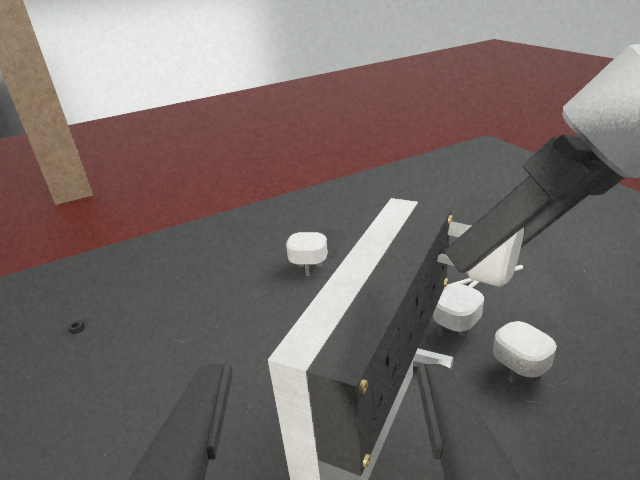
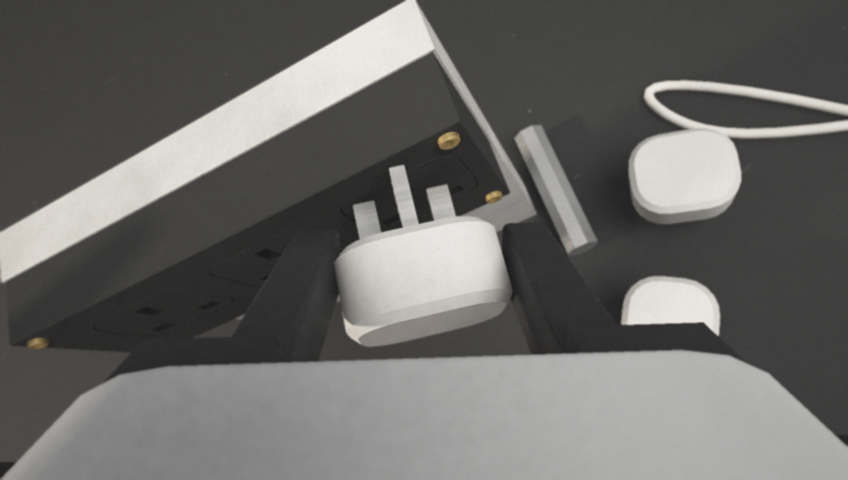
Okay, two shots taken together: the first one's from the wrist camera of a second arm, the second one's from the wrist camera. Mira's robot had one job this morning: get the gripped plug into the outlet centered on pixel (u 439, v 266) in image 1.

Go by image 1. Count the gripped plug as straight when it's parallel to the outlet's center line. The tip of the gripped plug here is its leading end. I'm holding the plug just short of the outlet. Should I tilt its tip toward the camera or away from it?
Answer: Toward the camera.
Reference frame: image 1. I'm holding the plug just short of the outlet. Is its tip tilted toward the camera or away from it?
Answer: Away from the camera.
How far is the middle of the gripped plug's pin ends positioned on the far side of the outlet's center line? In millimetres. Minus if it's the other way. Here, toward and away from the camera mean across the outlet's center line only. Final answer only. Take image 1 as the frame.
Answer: -8
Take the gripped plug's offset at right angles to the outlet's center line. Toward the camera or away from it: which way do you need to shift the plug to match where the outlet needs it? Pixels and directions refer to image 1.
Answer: Away
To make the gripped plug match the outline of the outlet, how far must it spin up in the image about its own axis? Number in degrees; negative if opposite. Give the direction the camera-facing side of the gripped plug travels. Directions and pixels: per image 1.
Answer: -20.2
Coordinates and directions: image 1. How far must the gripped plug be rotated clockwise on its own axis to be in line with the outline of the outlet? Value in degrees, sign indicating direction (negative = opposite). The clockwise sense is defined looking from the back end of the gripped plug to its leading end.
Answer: -20.2
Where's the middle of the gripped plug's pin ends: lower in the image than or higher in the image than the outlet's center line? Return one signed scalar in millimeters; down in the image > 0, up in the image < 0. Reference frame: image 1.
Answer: -18
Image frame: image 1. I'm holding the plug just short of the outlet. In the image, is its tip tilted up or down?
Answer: Up
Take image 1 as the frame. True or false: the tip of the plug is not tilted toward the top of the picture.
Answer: False
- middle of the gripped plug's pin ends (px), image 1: (446, 239)
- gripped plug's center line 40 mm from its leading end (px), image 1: (512, 254)
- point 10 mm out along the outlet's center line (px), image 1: (454, 269)
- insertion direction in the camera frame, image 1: [-0.90, -0.18, 0.40]
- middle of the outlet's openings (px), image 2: (411, 197)
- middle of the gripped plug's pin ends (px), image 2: (398, 182)
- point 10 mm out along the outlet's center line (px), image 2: (421, 225)
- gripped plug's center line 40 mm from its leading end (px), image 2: (431, 321)
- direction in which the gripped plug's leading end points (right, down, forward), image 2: [-0.23, -0.92, 0.31]
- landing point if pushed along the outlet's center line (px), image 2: (395, 172)
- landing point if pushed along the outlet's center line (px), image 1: (441, 238)
